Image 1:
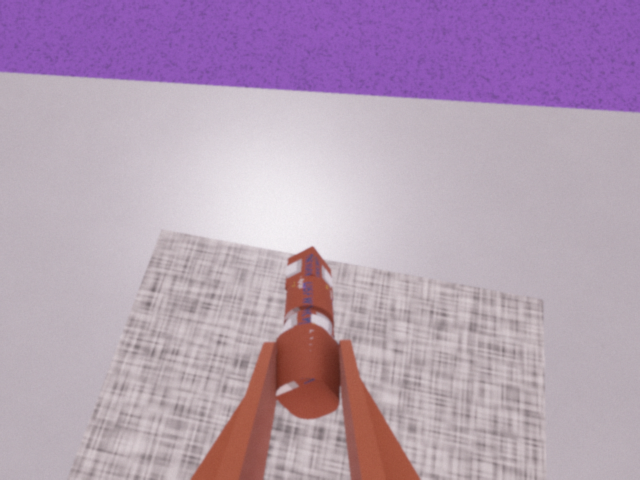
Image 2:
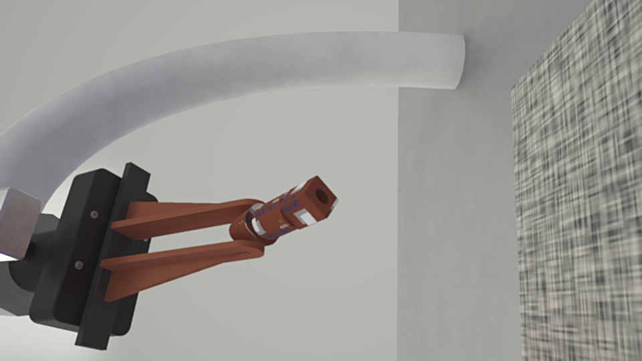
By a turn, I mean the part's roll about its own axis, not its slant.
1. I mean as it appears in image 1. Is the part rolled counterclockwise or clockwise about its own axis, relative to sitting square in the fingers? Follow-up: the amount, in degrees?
30° counterclockwise
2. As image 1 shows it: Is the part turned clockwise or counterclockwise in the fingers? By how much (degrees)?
30° counterclockwise
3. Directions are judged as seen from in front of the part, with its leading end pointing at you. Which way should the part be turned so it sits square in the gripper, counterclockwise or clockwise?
counterclockwise
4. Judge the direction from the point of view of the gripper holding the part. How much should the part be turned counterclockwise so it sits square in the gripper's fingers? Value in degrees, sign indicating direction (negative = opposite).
-30
